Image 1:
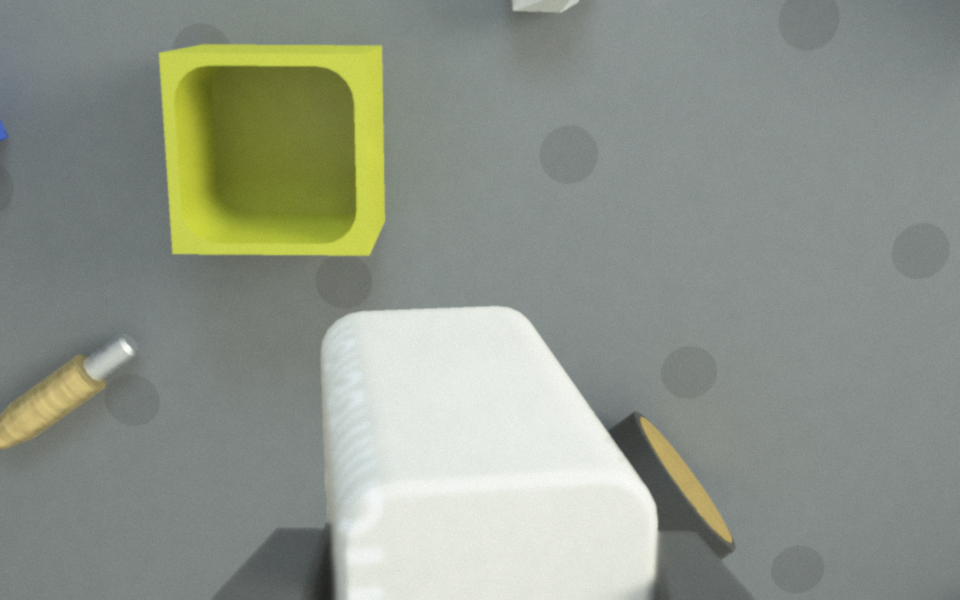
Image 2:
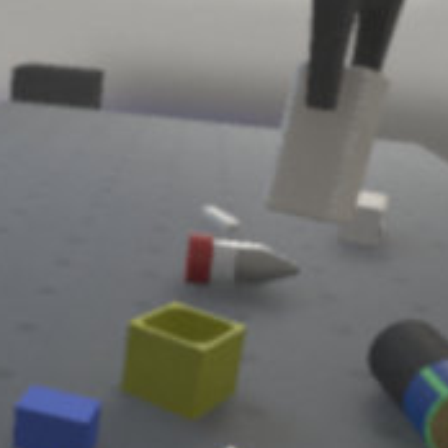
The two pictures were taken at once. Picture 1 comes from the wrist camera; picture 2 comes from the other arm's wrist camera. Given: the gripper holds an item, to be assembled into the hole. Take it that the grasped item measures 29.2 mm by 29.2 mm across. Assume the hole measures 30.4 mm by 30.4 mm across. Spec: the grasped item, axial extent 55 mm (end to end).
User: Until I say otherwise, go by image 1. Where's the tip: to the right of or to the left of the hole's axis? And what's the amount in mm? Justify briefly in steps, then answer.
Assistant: Tip at [429, 409], hole at [266, 156]
Gap along the axis ≈ 46.9 mm
Pushed straight in, it lands at [443, 314]
Its miss has a component of 172.2 px to the right
Scale that way ≈ 5.74 px/mm
Offset = 172.2 / 5.74 = 30.0 mm
Answer: Right, 30.0 mm
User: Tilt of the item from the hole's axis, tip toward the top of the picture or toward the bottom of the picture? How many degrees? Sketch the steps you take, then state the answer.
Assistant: Tip at [429, 409]
30 mm back along its center line: [461, 505]
If it were straight, that would be at [416, 505]
The difference has a component of 1.5 px toward the bottom of the picture
At about 8.19 px/mm, that's 1.5 / 8.19 = 0.2 mm
Its back end leans asin(0.2 / 30) = 0° that way
Answer: 0°
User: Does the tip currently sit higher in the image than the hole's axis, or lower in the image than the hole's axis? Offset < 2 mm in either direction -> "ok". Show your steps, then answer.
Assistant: Tip at [429, 409], hole at [266, 156]
Gap along the axis ≈ 46.9 mm
Pushed straight in, it lands at [443, 314]
Its miss has a component of 157.7 px toward the bottom of the picture
Scale that way ≈ 5.63 px/mm
Offset = 157.7 / 5.63 = 28.0 mm
Answer: Lower
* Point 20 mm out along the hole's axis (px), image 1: [241, 175]
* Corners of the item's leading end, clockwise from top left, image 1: [326, 317], [529, 309], [525, 494], [332, 506]
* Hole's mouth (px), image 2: [188, 324]
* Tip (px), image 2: [306, 215]
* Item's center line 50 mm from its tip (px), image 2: [340, 84]
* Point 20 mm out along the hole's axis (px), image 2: [195, 277]
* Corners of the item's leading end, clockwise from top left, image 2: [259, 206], [287, 208], [352, 224], [327, 223]
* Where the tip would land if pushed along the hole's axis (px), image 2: [284, 326]
